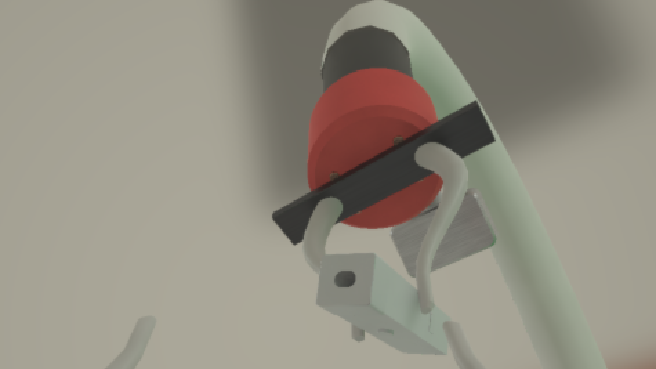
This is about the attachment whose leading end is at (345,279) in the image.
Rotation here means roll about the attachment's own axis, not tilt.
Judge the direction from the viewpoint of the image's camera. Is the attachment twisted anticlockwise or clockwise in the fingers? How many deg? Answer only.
Clockwise, 24 degrees
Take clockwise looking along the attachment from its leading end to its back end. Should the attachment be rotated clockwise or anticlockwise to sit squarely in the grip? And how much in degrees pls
Anticlockwise, 24 degrees
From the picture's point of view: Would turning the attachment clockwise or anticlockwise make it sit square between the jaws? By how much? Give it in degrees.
Anticlockwise, 24 degrees
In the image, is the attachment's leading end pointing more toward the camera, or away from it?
Toward
